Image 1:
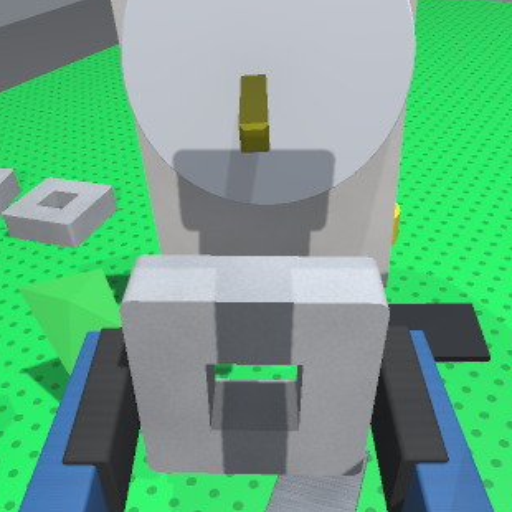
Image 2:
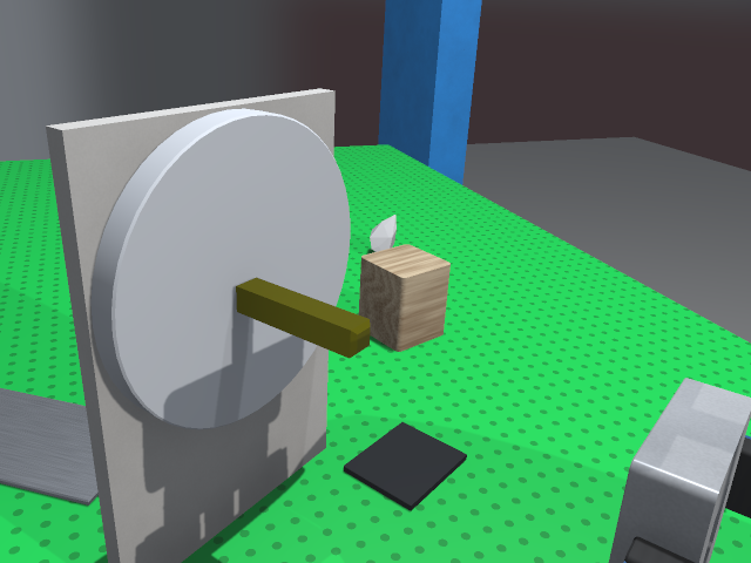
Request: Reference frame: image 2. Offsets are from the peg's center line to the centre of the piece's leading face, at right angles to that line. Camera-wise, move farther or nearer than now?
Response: Nearer
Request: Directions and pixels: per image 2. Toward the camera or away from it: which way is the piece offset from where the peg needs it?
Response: Away
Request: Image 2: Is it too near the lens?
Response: No
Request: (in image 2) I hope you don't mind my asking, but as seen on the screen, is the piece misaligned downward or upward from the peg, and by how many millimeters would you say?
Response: Downward, 12.0 mm
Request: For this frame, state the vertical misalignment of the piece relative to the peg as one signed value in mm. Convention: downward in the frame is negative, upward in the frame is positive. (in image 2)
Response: -12.0 mm
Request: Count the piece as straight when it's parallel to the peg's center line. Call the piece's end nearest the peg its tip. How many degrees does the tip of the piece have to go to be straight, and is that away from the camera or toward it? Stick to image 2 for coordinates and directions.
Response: 2°, toward the camera
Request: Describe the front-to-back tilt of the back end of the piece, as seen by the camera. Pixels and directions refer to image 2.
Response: Leaning toward the camera
